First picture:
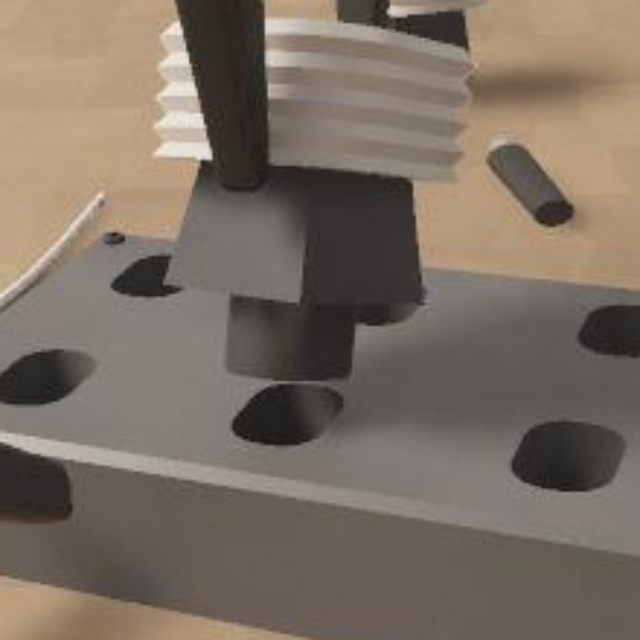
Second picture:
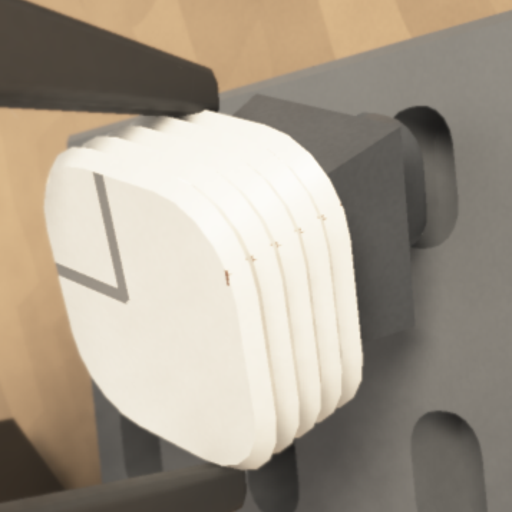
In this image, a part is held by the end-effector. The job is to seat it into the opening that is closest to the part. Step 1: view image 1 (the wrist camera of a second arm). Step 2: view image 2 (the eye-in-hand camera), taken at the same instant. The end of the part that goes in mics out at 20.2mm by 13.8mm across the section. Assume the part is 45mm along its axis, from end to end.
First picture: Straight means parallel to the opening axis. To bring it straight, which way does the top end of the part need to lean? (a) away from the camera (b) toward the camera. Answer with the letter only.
b
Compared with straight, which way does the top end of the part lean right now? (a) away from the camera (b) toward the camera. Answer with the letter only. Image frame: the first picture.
a
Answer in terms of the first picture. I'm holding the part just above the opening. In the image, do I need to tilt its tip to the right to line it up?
Yes
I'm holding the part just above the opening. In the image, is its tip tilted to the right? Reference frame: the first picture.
No
